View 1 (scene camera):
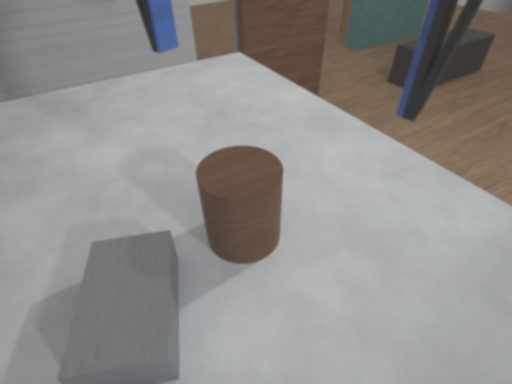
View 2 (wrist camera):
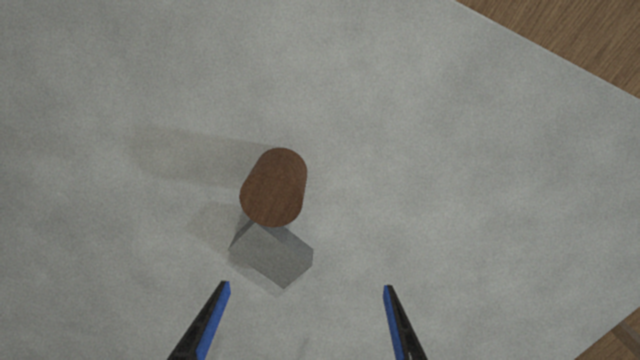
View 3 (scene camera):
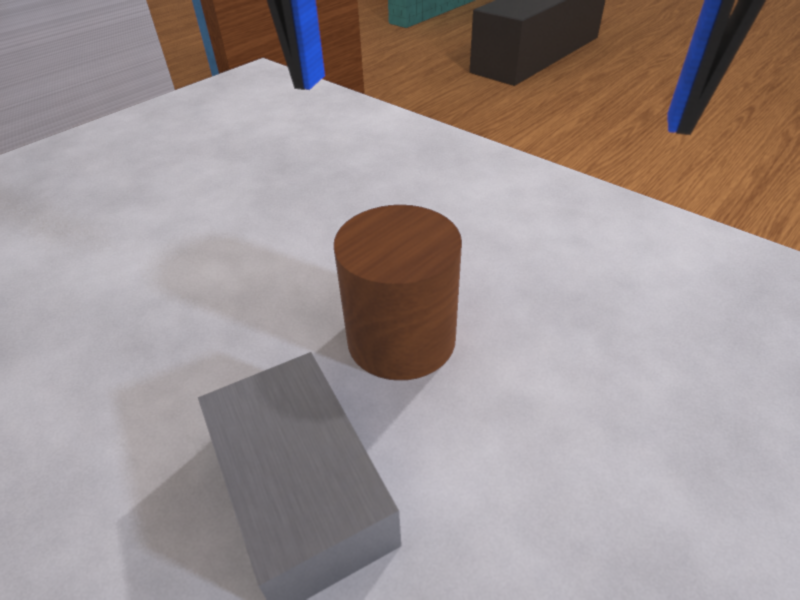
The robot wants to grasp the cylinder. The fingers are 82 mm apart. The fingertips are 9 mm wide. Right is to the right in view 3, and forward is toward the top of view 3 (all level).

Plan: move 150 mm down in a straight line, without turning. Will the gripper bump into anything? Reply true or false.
true
